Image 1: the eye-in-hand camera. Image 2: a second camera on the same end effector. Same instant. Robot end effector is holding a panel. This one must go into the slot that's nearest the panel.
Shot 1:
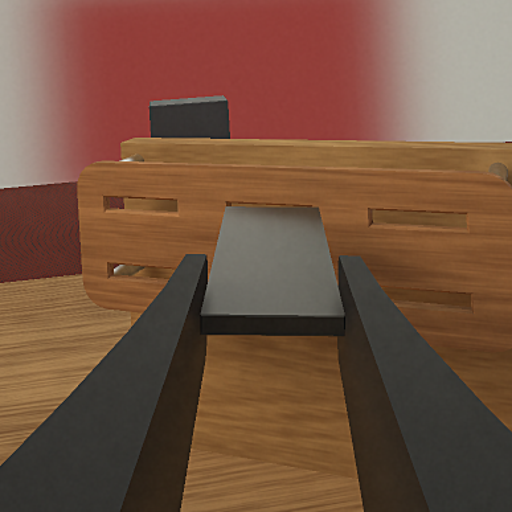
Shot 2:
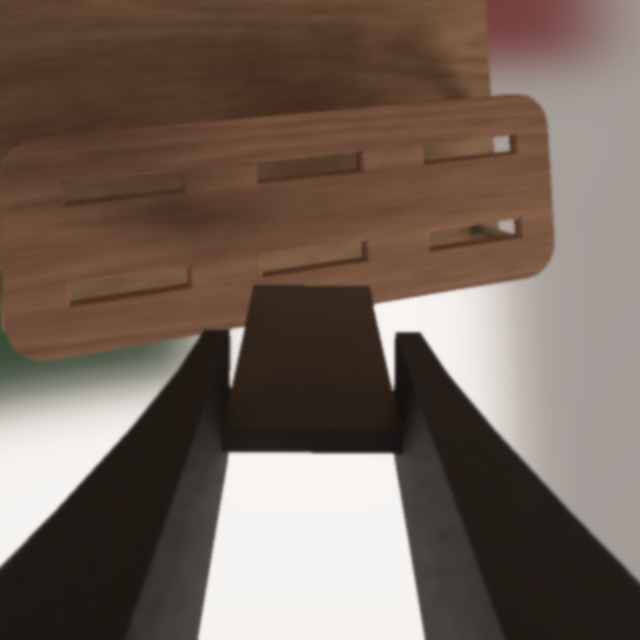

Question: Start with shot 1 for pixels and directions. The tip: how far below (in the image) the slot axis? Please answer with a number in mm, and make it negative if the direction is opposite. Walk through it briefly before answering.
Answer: Tip at [272, 213], slot at [268, 212]
Gap along the axis ≈ 11.9 mm
Pushed straight in, it lands at [288, 199]
Its miss has a component of 15.0 px toward the top of the picture
Scale that way ≈ 3.82 px/mm
Offset = 15.0 / 3.82 = 3.9 mm
Answer: -3.9
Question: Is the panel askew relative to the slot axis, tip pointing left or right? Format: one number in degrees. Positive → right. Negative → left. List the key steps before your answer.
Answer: Tip at [272, 213]
50 mm back along its center line: [272, 295]
If it were straight, that would be at [174, 297]
The difference has a component of 91.9 px right
At about 5.32 px/mm, that's 91.9 / 5.32 = 17.3 mm
Its rear end leans asin(17.3 / 50) = 20° that way, so its tip points left
Answer: -20
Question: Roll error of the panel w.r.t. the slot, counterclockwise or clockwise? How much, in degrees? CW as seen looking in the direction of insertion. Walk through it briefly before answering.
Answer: Across its tip, its midline runs from [225, 213] to [318, 213]
Matched to the slot, that would run from [225, 215] to [318, 210]
So it's rolled about 4° clockwise
Answer: Clockwise, 4°
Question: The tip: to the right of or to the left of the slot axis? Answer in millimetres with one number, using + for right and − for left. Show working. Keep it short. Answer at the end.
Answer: Tip at [272, 213], slot at [268, 212]
Gap along the axis ≈ 11.9 mm
Pushed straight in, it lands at [288, 199]
Its miss has a component of 19.5 px right
Scale that way ≈ 3.65 px/mm
Offset = 19.5 / 3.65 = 5.3 mm
Answer: 5.3
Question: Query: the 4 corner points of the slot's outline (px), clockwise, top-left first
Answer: [228, 203], [310, 207], [311, 222], [228, 217]
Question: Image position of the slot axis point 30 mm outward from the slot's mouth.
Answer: [221, 252]
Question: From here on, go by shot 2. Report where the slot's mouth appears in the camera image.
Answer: [315, 257]
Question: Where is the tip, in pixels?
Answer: [311, 293]
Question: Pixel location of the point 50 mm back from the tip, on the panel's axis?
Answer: [311, 401]
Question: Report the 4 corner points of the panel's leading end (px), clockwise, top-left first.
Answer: [253, 284], [369, 285], [369, 302], [253, 301]
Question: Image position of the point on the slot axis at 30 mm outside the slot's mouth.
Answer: [375, 293]
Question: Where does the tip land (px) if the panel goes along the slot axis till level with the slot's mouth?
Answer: [291, 278]
